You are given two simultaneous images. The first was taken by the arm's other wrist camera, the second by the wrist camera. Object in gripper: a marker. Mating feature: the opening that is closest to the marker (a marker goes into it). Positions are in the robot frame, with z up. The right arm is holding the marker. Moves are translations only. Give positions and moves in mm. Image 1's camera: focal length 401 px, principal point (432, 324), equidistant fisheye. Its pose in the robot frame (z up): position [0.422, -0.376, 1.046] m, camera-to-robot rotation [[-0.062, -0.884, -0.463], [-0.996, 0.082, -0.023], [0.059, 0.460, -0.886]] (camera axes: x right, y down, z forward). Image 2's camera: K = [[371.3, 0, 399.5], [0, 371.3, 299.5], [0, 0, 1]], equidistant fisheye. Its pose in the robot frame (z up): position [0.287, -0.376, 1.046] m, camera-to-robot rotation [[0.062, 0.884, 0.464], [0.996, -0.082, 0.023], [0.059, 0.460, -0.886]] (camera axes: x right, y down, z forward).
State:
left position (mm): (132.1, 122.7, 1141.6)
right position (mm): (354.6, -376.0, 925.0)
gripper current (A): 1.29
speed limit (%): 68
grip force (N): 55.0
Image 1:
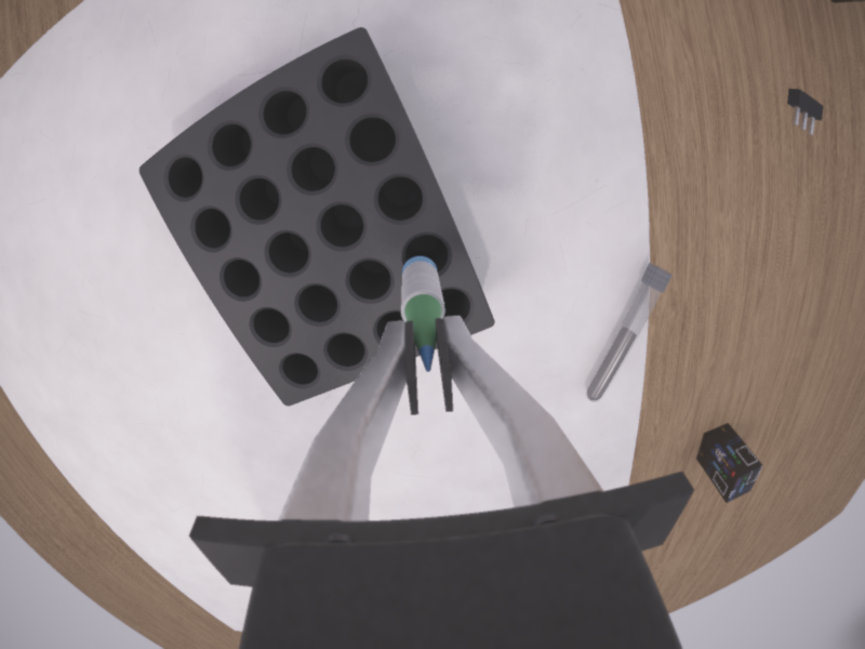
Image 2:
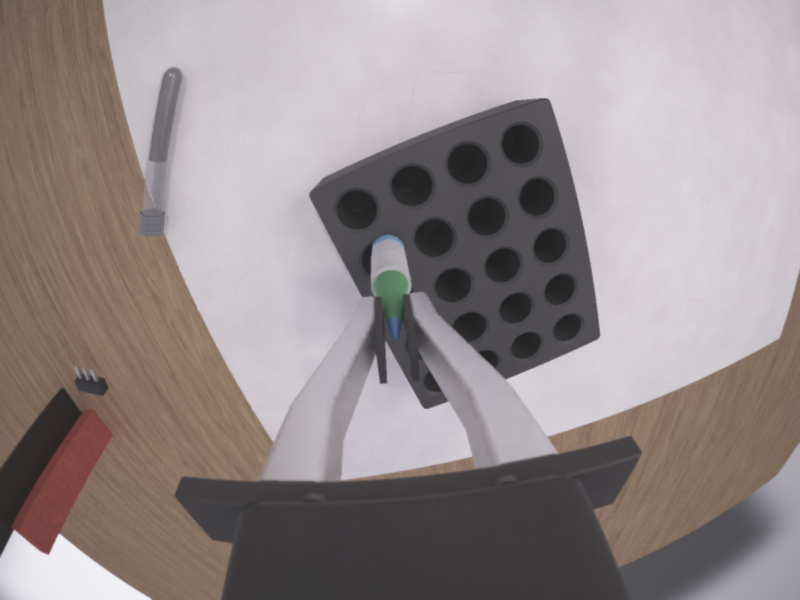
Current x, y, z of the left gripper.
(132.1, 122.7, 1141.6)
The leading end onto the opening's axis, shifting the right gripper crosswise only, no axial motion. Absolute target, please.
(361.8, -380.1, 925.0)
